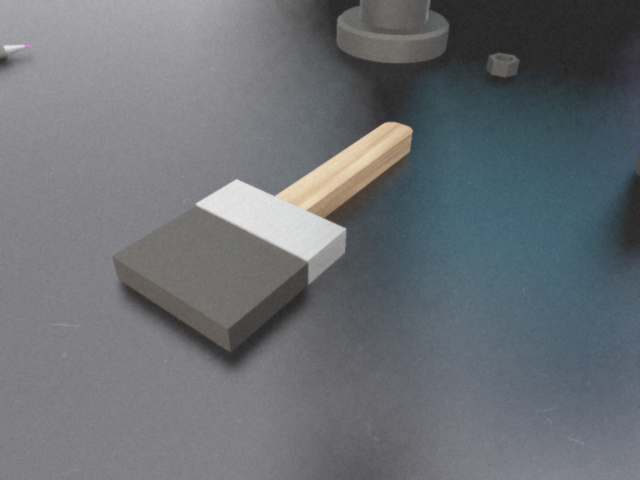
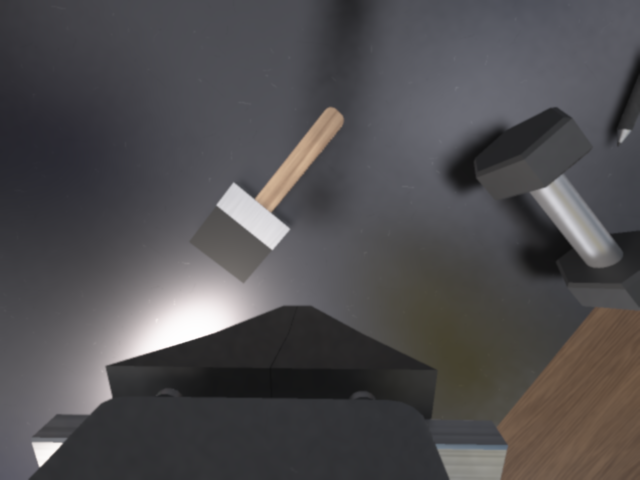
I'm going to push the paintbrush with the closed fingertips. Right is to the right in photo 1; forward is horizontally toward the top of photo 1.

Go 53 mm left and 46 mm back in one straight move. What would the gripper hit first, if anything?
Nothing
